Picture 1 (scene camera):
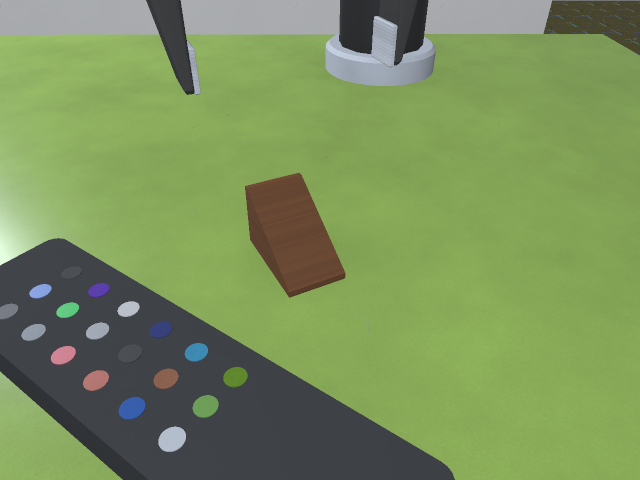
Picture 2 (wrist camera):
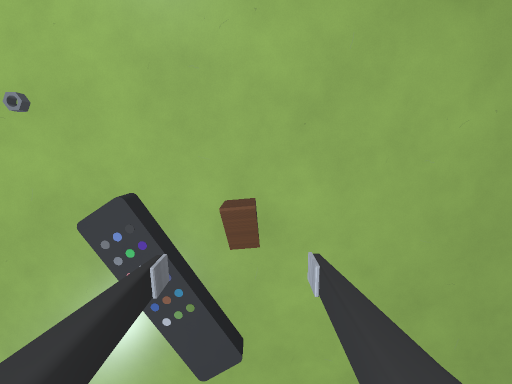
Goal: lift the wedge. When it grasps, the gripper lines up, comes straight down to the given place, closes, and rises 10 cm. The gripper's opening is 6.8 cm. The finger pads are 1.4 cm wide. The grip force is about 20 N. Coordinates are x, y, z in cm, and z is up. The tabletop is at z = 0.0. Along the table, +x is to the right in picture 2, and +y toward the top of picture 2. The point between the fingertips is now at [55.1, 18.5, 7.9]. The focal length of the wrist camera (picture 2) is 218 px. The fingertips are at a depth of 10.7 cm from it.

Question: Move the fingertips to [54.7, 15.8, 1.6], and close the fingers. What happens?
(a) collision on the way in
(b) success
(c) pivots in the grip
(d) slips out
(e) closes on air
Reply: e

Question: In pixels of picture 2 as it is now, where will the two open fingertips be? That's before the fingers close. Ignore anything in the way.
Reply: [197, 258] and [283, 257]

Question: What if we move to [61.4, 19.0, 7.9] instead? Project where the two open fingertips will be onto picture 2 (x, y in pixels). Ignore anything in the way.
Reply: [297, 257] and [438, 256]

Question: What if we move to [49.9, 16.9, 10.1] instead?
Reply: [21, 330] and [189, 329]

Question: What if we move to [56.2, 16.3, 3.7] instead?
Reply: [211, 266] and [309, 265]

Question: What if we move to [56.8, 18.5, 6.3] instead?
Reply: [209, 252] and [331, 251]
